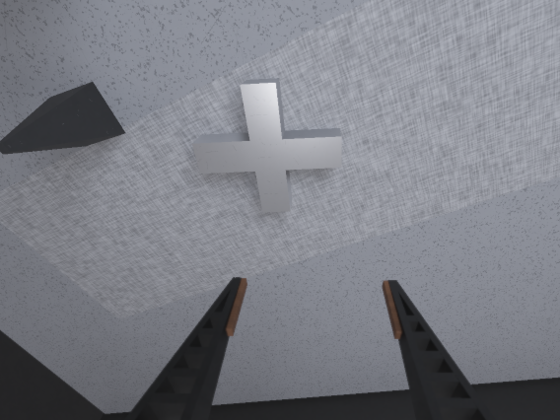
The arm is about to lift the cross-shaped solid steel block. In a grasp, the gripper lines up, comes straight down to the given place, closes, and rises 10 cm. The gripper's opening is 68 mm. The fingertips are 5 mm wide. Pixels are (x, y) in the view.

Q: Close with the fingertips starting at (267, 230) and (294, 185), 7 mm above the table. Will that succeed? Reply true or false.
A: false
